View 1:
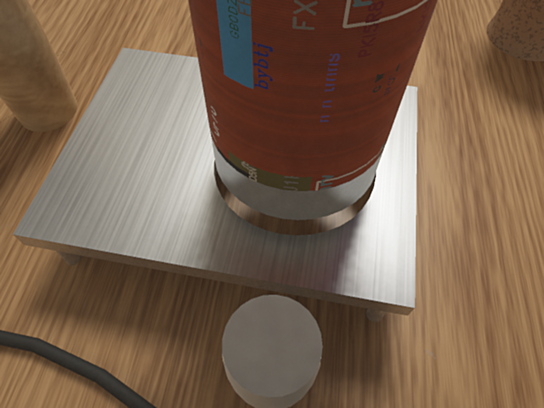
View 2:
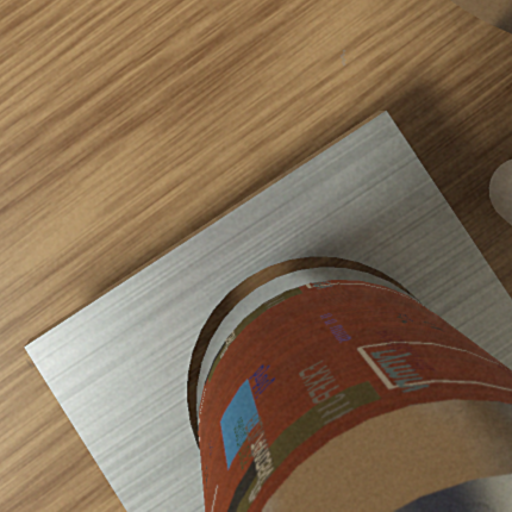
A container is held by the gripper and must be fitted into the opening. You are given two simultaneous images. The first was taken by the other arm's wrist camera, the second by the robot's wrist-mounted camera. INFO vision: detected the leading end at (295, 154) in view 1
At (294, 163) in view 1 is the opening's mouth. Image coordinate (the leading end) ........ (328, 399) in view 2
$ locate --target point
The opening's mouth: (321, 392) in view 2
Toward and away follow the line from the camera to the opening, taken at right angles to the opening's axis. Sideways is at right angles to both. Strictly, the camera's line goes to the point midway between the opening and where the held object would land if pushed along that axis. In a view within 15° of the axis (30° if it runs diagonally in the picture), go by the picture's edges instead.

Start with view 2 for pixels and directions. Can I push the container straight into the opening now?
Yes. It's lined up and straight, so guide it straight in.
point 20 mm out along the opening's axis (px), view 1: (298, 119)
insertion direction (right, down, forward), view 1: [-0.01, 0.54, 0.84]
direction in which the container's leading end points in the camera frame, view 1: [-0.01, 0.54, 0.84]
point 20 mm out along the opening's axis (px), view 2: (339, 426)
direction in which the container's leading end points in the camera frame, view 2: [0.02, 0.07, 1.00]
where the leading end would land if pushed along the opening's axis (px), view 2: (323, 390)
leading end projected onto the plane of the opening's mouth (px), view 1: (294, 165)
